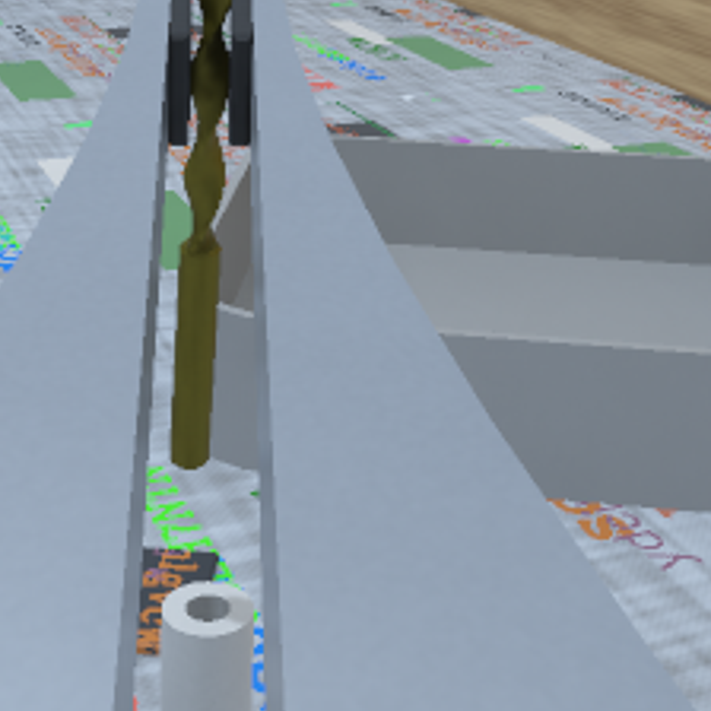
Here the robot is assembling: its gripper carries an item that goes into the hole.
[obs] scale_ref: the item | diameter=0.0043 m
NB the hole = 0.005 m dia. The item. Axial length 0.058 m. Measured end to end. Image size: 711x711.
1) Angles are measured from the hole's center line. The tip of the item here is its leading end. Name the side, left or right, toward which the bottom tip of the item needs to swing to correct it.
right
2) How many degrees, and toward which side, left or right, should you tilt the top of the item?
2 degrees, left
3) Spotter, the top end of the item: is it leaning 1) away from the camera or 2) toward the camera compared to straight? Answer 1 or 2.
2
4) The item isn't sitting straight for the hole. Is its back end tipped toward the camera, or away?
Toward
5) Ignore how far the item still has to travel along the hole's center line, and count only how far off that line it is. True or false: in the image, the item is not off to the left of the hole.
False
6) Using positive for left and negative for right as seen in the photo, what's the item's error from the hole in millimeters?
+2.3 mm
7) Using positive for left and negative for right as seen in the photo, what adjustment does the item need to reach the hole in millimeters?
-2.3 mm
